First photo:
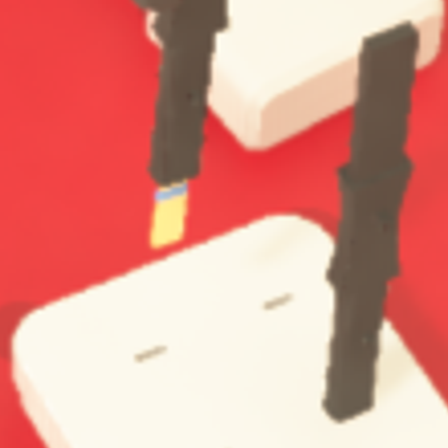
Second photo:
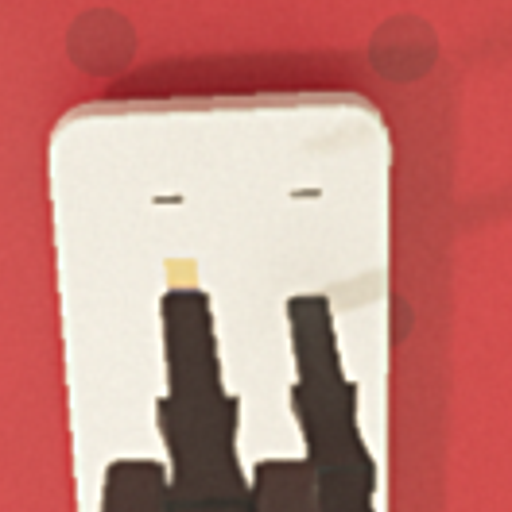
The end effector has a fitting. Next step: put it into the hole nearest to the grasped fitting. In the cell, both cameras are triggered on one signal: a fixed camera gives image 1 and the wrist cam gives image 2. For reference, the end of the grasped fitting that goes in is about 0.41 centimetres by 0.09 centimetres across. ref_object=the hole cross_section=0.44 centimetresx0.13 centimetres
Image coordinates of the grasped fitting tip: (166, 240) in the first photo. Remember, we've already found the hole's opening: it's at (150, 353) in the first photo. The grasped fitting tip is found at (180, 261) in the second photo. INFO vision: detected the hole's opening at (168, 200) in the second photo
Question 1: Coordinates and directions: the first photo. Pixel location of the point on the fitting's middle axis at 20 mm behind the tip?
(178, 136)
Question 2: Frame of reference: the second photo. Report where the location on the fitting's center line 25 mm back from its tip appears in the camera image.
(190, 348)
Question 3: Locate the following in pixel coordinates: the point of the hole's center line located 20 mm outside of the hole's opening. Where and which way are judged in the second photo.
(169, 258)
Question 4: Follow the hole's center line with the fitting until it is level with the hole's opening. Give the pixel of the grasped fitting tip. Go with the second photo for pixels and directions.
(177, 196)
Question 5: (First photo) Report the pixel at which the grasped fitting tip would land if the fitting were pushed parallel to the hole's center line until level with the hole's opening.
(158, 347)
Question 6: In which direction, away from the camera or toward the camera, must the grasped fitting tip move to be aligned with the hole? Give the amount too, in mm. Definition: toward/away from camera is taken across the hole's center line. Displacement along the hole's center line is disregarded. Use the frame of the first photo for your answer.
toward, 1 mm
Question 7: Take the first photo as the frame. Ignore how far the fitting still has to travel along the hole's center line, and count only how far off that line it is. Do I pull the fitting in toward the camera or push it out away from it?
Pull it in toward the camera, 1 mm.
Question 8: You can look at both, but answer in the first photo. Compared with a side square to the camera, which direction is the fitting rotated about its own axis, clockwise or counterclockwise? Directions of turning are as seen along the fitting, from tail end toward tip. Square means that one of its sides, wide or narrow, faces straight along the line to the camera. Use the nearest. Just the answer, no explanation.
counterclockwise
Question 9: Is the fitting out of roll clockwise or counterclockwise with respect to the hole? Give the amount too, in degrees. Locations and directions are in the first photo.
Hard to tell from this view: somewhere between 17 degrees clockwise and 14 degrees counterclockwise. I'd look again from closer, or from another side.
